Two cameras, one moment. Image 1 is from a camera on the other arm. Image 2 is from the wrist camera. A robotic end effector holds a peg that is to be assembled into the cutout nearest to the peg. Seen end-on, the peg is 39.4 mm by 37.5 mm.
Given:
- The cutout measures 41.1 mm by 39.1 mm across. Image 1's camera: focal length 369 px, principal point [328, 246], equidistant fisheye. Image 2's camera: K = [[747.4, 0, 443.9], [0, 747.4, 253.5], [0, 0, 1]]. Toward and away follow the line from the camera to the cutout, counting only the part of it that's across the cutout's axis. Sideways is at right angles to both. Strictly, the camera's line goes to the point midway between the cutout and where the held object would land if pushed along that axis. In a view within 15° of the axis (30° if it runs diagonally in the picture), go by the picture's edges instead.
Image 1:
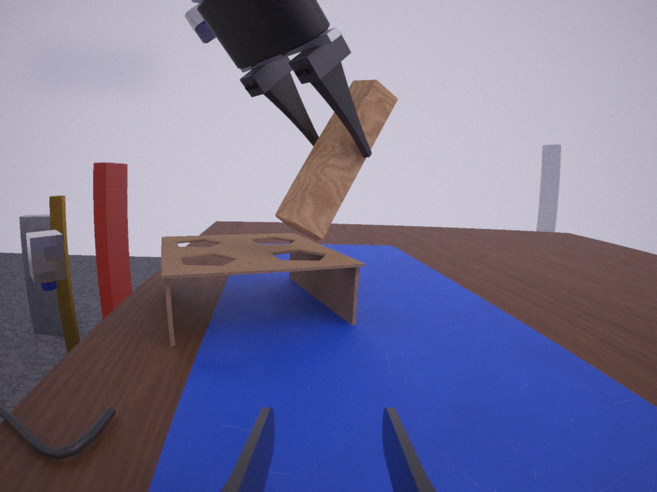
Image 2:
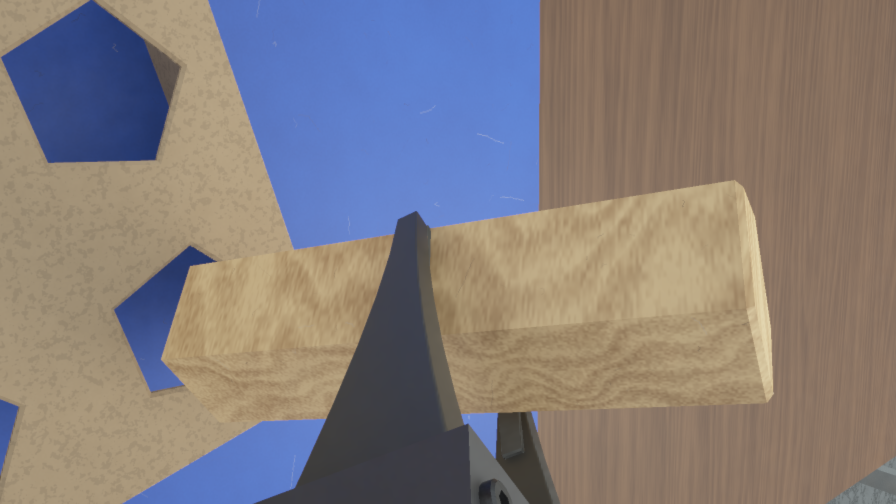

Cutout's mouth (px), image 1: [299, 254]
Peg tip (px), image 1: [299, 229]
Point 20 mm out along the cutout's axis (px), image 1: [300, 227]
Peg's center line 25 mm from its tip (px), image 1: [315, 200]
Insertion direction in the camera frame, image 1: [-0.04, 0.98, 0.18]
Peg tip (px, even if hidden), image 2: [219, 339]
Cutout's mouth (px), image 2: [195, 323]
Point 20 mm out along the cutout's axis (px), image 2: [223, 339]
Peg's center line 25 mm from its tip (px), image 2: [298, 331]
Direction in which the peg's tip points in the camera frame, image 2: [-0.89, 0.12, 0.43]
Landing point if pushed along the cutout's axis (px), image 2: [193, 324]
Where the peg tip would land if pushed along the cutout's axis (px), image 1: [298, 254]

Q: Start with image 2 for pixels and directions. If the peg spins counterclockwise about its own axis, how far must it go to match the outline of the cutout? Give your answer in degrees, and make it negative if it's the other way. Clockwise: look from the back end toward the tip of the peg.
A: -19.4

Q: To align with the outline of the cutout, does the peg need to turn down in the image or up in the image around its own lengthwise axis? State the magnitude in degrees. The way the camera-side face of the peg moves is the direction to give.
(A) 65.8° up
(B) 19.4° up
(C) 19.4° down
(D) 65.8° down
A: B

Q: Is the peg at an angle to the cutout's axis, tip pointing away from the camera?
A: No

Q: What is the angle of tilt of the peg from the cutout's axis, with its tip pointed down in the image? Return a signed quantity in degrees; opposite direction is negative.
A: 25.5

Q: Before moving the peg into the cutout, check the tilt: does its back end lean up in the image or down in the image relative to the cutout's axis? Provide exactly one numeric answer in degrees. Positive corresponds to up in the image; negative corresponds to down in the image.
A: 25.5

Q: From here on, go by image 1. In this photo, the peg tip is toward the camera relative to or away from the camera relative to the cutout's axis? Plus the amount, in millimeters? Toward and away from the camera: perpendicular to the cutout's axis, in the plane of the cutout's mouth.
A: 0 mm
